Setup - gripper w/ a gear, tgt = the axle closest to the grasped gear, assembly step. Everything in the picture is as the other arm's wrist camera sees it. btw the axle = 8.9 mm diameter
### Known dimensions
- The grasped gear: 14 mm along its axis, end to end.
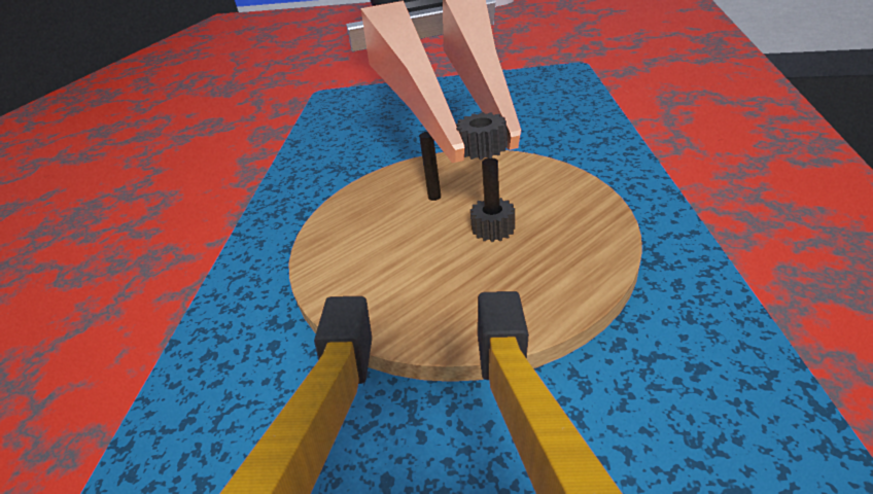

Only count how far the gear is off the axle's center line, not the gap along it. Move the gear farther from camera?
Yes
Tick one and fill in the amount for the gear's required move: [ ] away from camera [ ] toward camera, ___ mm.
Away from camera, 3 mm
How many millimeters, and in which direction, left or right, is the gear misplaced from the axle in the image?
3 mm, left
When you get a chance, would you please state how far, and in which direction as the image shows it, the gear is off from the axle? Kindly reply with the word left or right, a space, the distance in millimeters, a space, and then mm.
left 3 mm
